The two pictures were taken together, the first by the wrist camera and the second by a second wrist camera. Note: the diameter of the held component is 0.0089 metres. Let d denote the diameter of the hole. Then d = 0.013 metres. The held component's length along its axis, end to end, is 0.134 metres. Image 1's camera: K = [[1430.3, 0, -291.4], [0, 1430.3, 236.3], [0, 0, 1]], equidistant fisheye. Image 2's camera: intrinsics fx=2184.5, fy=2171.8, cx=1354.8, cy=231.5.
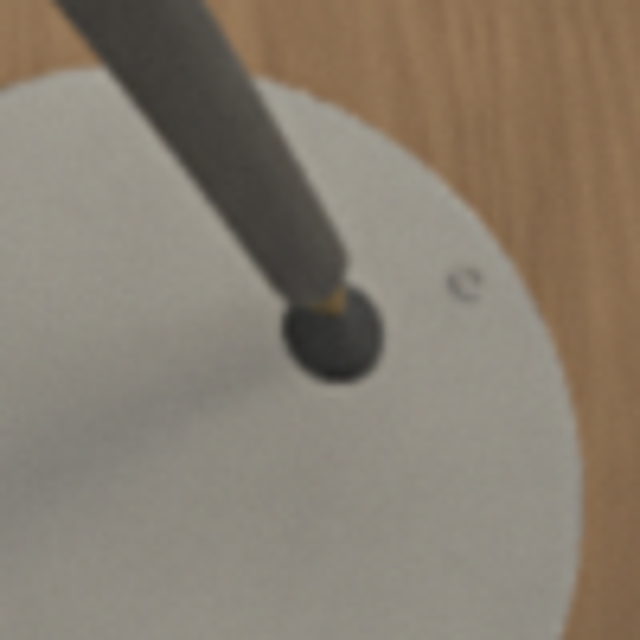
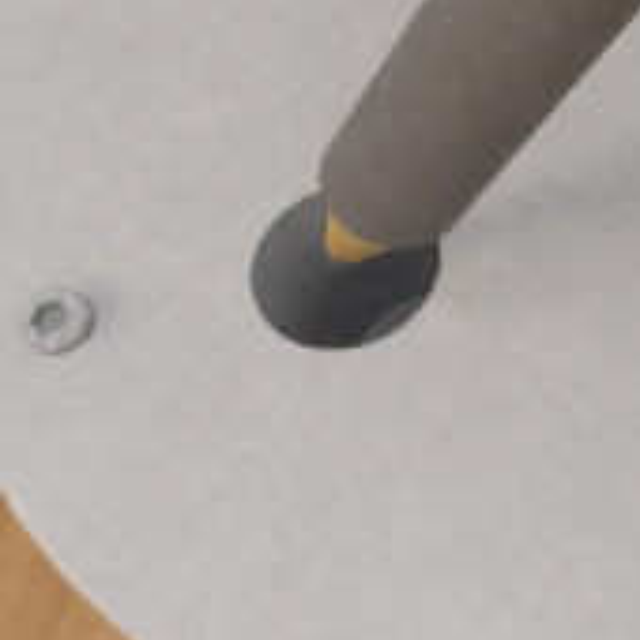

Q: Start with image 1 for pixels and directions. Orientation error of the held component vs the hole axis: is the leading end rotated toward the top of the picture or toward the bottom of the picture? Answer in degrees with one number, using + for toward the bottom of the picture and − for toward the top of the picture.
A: 1
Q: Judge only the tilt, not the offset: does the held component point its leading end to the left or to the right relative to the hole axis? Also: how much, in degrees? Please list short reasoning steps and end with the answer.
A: Leading end at (339, 316)
50 mm back along its center line: (224, 136)
If it were straight, that would be at (523, 109)
The difference has a component of 270.7 px to the left
At about 10.79 px/mm, that's 270.7 / 10.79 = 25.1 mm
Its back end leans asin(25.1 / 50) = 30° that way, so its leading end points to the right
Answer: right, 30°
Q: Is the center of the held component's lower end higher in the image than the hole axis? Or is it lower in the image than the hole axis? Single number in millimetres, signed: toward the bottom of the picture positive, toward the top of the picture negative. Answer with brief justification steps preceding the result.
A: Leading end at (339, 316), hole at (334, 331)
Gap along the axis ≈ 2.4 mm
Pushed straight in, it lands at (333, 323)
Its miss has a component of 7.3 px toward the top of the picture
Scale that way ≈ 8.34 px/mm
Offset = 7.3 / 8.34 = 0.9 mm
Answer: -0.9
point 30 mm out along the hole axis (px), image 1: (430, 226)
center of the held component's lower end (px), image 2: (333, 263)
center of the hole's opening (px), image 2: (346, 265)
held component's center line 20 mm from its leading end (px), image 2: (402, 172)
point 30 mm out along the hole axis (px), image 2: (174, 70)
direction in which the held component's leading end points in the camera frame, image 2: [-0.58, 0.30, 0.76]
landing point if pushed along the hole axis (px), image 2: (344, 276)
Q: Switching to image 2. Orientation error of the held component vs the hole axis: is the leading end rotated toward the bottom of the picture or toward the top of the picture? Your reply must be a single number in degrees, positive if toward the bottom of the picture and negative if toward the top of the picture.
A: -1
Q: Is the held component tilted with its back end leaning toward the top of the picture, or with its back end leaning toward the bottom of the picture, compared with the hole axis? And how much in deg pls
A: down, 1°
